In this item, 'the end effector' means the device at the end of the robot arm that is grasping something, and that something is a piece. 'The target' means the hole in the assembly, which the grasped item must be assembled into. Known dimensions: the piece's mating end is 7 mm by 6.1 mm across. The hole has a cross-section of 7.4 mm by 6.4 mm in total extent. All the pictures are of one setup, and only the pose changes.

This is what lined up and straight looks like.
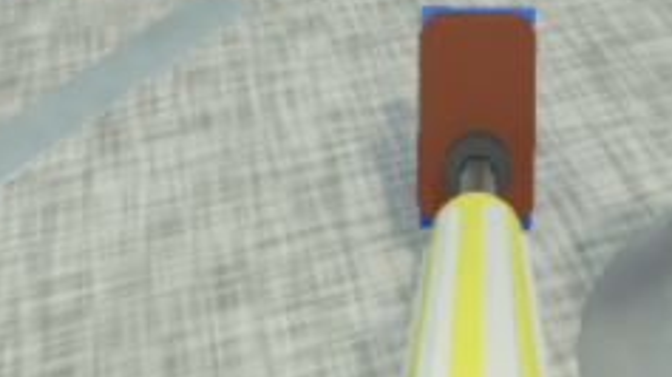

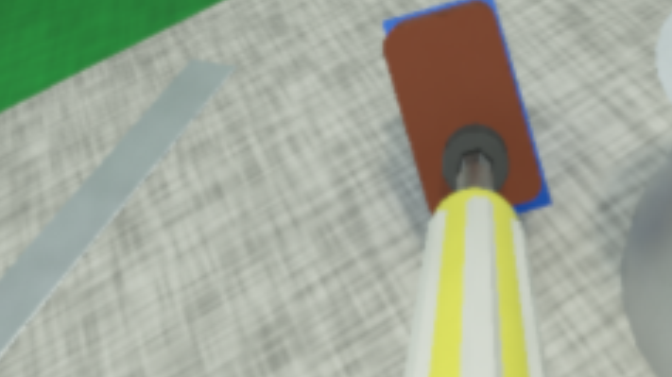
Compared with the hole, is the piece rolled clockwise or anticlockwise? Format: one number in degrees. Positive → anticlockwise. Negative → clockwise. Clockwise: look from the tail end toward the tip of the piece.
0.0
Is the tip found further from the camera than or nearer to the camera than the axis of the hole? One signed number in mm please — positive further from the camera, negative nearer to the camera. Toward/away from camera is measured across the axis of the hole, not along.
0.0
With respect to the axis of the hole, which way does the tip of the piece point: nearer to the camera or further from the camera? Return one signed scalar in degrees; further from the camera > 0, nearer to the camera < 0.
0.0
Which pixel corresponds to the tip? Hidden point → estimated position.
(475, 167)
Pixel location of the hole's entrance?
(475, 166)
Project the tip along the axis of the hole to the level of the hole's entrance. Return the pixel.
(475, 166)

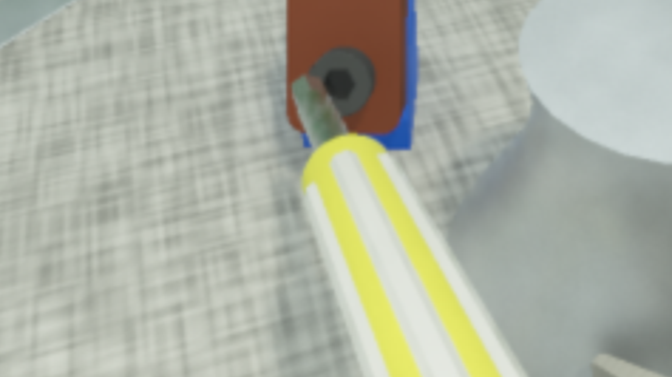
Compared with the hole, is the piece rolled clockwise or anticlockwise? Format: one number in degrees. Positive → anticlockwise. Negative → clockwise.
-18.6
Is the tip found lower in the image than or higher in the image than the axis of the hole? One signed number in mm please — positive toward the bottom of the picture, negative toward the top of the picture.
-1.7
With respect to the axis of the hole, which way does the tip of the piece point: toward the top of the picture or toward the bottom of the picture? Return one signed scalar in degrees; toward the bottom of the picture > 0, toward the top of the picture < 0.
-9.8
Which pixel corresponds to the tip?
(306, 88)
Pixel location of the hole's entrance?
(338, 85)
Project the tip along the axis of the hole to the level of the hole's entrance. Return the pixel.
(317, 77)

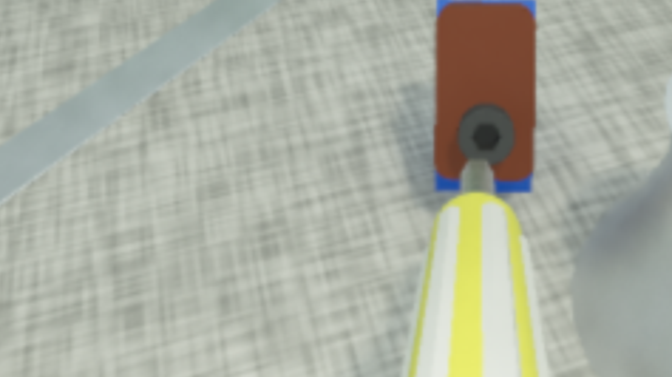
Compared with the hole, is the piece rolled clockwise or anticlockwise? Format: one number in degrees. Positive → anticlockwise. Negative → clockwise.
0.0
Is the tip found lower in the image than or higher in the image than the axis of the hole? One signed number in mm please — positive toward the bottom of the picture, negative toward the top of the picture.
-0.1
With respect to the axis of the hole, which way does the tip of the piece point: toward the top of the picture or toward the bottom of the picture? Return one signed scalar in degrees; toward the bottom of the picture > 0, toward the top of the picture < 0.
0.0
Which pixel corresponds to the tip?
(477, 172)
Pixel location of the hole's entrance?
(486, 138)
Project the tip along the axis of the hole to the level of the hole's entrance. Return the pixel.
(477, 137)

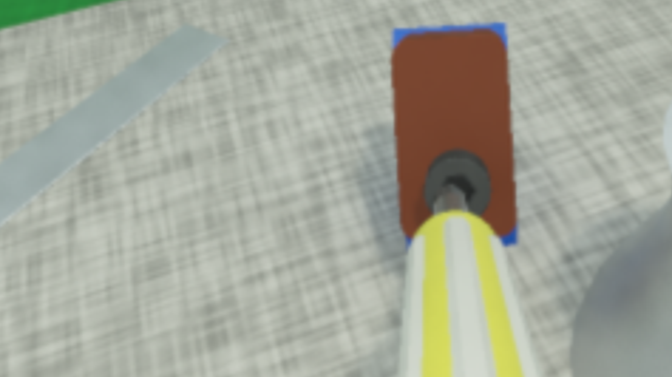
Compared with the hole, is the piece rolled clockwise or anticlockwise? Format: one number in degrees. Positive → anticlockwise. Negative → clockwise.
+19.1
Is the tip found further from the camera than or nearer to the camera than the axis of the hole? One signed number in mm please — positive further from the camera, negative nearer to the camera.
+1.6
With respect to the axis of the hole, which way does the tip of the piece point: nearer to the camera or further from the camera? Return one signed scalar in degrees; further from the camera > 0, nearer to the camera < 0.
+2.5
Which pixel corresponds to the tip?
(449, 199)
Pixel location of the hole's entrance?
(457, 192)
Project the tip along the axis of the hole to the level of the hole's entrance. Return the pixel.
(449, 198)

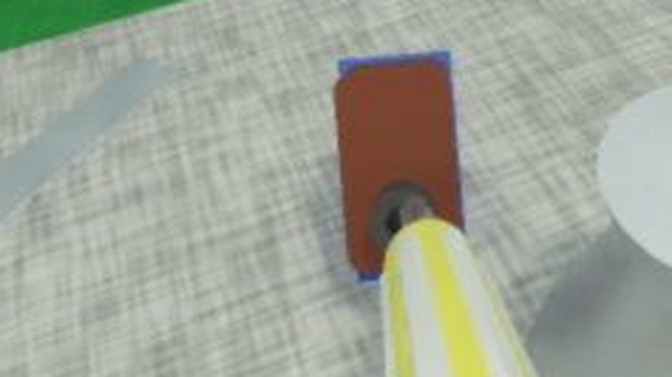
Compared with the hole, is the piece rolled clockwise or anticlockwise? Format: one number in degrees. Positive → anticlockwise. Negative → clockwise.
-6.9
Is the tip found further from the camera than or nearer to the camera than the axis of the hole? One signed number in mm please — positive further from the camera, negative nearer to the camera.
-3.6
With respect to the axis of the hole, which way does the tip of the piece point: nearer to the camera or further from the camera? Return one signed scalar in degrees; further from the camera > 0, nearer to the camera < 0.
+3.7
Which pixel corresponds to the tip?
(415, 210)
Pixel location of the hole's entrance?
(402, 223)
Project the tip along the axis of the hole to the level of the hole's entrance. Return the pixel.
(415, 209)

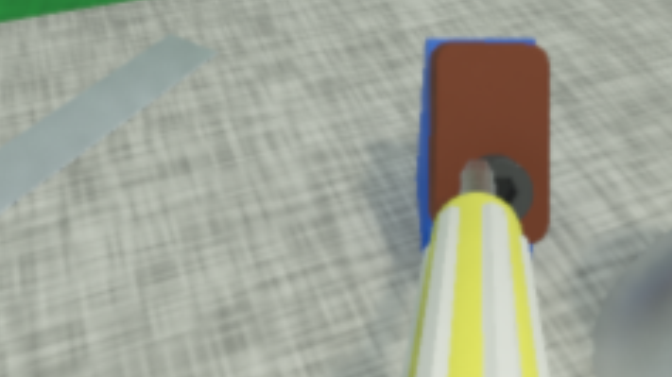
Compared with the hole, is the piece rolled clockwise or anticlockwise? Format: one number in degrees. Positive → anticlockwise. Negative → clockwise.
0.0
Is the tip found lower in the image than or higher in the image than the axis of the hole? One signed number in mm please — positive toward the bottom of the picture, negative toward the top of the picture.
-5.4
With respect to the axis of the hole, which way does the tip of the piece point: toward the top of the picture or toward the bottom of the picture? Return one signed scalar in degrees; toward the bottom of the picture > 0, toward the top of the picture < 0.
-5.1
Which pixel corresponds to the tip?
(477, 172)
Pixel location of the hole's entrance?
(501, 193)
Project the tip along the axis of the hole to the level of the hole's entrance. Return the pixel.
(475, 169)

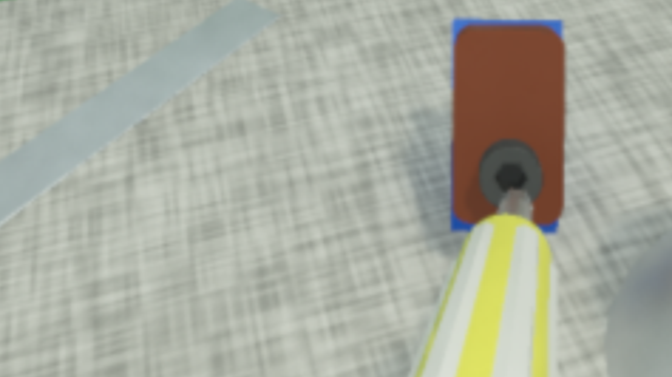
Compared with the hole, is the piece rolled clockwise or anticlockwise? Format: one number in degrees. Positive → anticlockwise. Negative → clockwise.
-8.6
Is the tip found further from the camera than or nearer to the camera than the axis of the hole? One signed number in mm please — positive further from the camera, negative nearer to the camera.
+2.5
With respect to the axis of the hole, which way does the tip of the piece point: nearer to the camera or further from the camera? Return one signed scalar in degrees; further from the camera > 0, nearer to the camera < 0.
+4.4
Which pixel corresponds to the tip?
(516, 203)
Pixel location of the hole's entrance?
(511, 179)
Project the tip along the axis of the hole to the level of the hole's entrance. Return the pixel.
(514, 189)
